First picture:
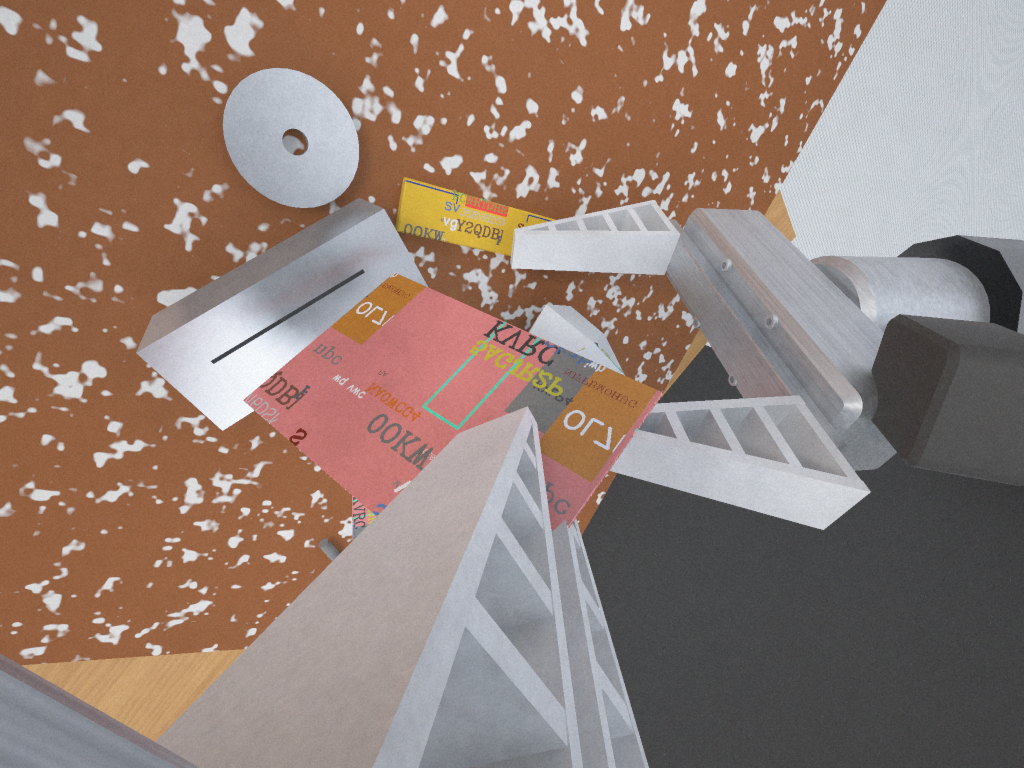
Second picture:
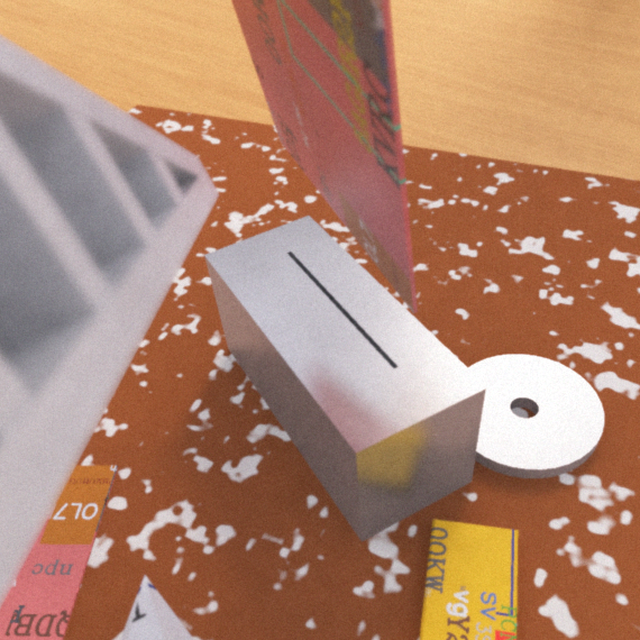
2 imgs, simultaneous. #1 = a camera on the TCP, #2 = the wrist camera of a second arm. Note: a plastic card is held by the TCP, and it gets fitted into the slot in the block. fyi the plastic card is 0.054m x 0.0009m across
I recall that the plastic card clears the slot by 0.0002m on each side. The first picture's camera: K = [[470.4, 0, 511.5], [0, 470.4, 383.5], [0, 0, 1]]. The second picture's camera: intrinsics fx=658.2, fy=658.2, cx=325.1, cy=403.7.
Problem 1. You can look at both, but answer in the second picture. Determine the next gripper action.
Tilt the plastic card's rear end 6° to the right and 23° away from the viewer, pivoting on its leading end. Move the plastic card 3.1 mm to the left and 6.5 mm away from the viewer. Then push it straight in.
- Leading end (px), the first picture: (325, 331)
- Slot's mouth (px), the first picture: (290, 315)
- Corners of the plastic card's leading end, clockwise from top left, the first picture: (246, 396), (390, 275), (392, 277), (249, 398)
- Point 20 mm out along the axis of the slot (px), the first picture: (297, 335)
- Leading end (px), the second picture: (344, 221)
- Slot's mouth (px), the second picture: (337, 304)
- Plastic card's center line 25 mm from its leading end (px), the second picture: (325, 144)
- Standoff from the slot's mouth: 28.4 mm
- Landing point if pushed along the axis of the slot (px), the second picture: (350, 320)
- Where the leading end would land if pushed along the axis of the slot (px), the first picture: (311, 303)
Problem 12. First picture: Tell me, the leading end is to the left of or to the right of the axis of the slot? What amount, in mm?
7.1 mm right
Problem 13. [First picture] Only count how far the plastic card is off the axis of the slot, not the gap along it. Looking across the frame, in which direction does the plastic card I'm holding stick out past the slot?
To the right.
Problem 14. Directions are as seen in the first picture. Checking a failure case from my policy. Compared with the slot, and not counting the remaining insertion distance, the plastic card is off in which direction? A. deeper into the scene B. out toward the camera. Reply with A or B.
B
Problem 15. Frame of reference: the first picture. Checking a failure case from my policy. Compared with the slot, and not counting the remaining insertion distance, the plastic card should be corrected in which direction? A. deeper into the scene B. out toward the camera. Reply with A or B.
A
